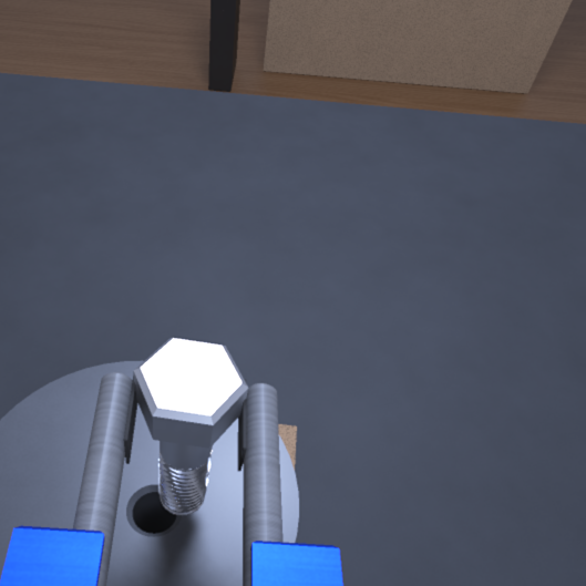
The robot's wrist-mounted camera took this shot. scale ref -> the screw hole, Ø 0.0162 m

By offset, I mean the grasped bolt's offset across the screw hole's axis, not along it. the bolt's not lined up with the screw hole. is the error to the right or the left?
to the right
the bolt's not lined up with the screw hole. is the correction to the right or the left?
to the left
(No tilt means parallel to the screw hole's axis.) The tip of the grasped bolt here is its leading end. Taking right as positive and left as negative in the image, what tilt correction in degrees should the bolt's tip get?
3°
